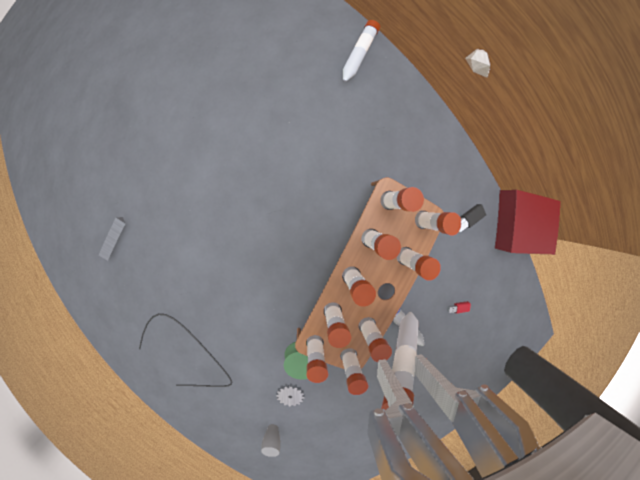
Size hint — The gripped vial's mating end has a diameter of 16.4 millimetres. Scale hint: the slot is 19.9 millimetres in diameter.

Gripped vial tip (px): [410, 313]
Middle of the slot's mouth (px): [386, 291]
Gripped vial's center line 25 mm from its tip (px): [408, 330]
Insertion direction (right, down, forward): [-0.06, -0.13, 0.99]
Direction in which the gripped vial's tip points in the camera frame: [0.35, -0.33, 0.88]
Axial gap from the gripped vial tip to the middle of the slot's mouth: 44.6 mm
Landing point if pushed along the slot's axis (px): [395, 297]

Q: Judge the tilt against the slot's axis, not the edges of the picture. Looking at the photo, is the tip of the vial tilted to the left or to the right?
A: To the right.

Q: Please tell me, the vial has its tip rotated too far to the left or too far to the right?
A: Too far to the right.

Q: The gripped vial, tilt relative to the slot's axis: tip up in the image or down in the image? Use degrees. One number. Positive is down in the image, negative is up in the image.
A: -12

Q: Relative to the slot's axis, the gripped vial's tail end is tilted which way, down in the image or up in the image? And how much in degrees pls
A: 12 deg down

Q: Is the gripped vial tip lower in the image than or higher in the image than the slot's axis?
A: Lower

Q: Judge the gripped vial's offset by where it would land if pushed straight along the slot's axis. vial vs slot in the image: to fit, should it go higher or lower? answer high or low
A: high

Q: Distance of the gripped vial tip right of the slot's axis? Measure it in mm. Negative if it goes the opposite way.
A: 10.3

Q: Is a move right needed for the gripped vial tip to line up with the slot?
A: No
